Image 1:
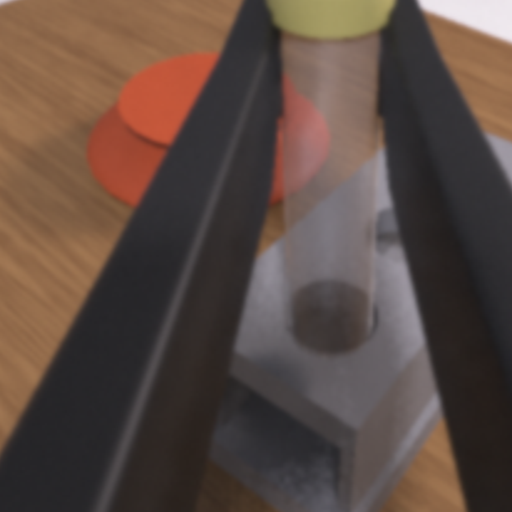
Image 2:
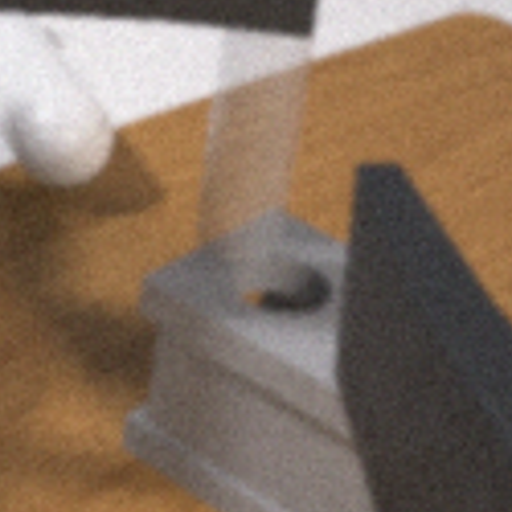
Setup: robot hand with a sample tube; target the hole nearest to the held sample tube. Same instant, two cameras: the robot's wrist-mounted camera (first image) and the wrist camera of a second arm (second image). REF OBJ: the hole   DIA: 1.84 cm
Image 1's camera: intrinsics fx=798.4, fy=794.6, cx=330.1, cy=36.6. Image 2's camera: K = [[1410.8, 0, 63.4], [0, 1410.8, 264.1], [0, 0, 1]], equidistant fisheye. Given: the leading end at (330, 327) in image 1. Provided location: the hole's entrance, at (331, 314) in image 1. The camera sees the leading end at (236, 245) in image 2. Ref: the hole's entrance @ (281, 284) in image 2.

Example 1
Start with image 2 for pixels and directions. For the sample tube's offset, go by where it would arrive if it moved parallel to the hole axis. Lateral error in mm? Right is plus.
-9.0 mm
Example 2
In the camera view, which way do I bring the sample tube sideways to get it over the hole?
To the right
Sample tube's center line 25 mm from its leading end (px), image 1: (330, 222)
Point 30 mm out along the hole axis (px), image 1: (337, 194)
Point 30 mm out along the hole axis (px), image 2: (308, 136)
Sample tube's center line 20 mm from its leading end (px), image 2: (252, 143)
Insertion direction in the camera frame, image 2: [-0.07, 0.84, 0.54]
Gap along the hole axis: 6.5 mm
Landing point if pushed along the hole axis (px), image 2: (231, 276)
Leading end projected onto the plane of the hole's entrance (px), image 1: (329, 352)
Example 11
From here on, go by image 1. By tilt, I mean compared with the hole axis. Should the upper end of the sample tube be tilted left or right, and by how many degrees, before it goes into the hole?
Right, 2 degrees
